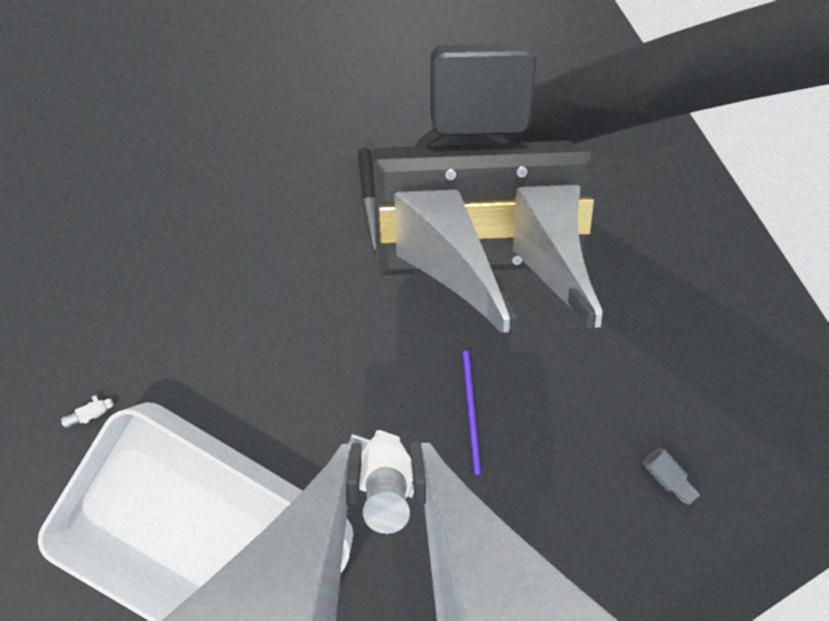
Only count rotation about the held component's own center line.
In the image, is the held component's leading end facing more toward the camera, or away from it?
away
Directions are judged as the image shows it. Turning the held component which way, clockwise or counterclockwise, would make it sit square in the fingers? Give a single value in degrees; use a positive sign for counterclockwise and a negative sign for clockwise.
20
